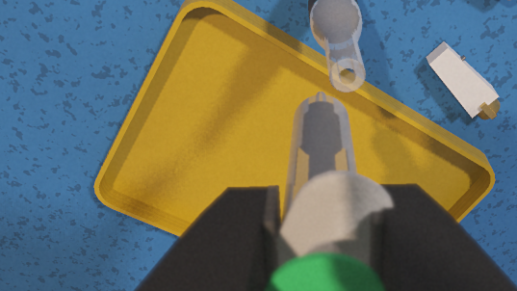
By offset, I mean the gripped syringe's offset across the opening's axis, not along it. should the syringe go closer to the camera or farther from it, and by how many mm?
closer to the camera, 5 mm
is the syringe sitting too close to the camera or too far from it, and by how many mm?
too far from the camera, 5 mm
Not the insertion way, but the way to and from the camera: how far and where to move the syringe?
5 mm closer to the camera
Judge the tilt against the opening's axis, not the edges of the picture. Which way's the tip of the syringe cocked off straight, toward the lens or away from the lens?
Away
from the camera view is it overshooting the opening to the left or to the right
to the left
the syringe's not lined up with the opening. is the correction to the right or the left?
to the right
